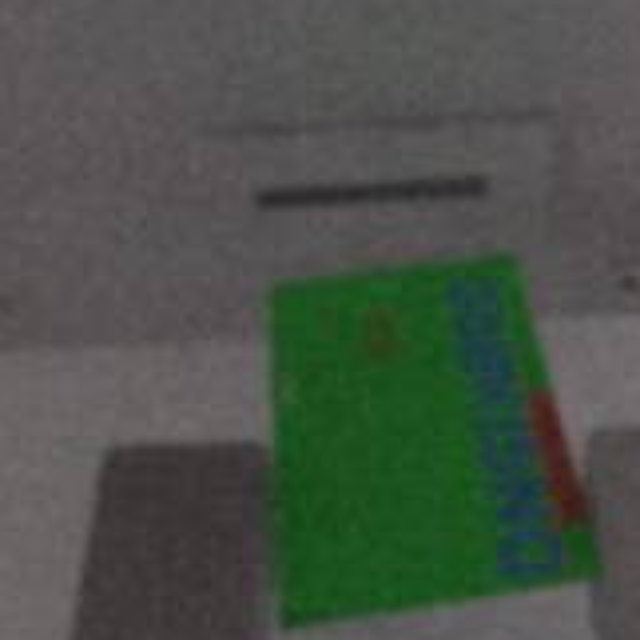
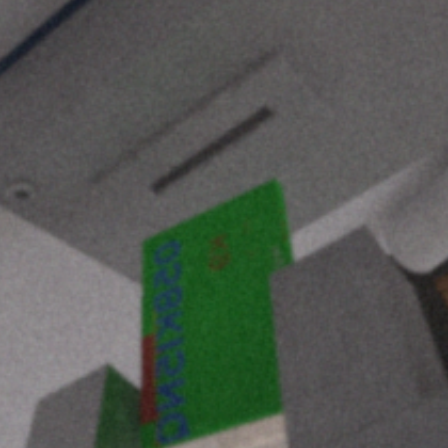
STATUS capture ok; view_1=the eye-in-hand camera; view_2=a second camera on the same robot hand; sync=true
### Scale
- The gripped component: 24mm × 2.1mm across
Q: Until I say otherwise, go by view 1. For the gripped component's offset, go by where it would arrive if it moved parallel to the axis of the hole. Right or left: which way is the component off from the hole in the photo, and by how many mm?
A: Right, 2.2 mm
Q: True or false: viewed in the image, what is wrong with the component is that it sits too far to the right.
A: True
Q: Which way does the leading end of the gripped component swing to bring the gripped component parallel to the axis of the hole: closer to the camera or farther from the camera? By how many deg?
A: Closer, 0.7°
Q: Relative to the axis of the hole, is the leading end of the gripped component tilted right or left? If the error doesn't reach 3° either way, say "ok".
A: Left
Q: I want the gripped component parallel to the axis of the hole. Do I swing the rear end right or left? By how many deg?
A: Left, 7.2°
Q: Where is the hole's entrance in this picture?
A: (372, 196)
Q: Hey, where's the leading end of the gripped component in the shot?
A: (392, 275)
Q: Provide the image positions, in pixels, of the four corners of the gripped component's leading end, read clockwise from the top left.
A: (267, 281), (512, 251), (512, 268), (268, 299)
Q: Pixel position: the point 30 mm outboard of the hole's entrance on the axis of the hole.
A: (363, 445)
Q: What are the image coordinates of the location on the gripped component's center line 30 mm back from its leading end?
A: (438, 570)
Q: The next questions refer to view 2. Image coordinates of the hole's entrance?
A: (208, 154)
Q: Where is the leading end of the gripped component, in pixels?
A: (208, 213)
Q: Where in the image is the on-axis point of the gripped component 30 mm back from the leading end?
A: (223, 411)
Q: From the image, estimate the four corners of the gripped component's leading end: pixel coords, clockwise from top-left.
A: (141, 239), (274, 177), (281, 184), (150, 245)
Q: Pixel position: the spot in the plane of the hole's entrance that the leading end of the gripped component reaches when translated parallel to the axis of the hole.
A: (197, 161)
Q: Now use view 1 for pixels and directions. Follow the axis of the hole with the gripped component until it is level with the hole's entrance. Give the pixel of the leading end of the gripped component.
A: (393, 195)
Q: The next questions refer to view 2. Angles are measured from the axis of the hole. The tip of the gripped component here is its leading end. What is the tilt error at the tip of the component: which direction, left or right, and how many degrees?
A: Right, 6.3°
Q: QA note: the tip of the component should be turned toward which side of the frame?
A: Left
